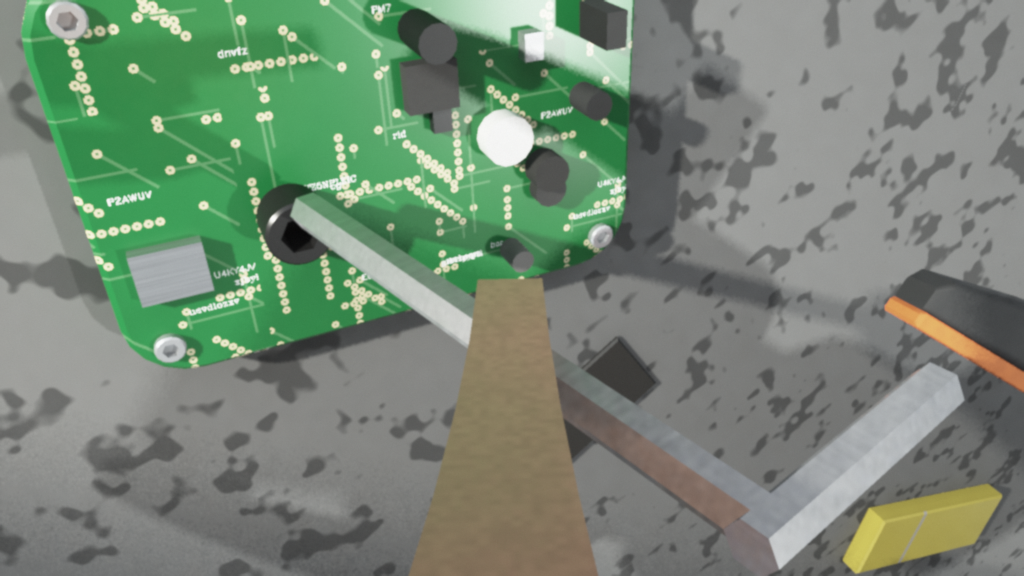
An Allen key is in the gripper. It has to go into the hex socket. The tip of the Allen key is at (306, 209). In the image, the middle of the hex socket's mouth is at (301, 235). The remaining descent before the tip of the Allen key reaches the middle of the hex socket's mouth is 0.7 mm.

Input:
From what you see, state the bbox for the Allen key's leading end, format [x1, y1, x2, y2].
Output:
[289, 192, 322, 225]
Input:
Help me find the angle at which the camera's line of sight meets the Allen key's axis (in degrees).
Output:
35°
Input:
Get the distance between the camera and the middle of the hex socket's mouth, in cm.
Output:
11.4 cm
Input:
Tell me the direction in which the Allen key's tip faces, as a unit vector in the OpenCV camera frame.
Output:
[-0.64, -0.40, 0.65]
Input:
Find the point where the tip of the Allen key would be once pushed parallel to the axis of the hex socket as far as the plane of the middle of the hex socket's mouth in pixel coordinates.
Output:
(305, 206)
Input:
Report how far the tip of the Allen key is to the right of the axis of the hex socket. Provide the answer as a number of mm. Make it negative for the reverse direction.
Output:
2.2
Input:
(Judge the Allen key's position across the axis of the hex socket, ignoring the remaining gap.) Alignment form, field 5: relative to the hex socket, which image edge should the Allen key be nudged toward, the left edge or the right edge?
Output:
Left edge
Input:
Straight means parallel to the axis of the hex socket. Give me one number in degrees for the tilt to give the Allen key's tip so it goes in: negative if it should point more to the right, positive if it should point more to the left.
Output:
-15°
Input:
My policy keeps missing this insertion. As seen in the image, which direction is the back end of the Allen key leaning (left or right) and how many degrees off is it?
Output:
Right, 15 degrees
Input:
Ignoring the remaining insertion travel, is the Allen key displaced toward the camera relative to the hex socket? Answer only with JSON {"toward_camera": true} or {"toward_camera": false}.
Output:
{"toward_camera": true}
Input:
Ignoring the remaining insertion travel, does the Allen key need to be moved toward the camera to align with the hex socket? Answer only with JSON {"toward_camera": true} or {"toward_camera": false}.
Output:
{"toward_camera": false}
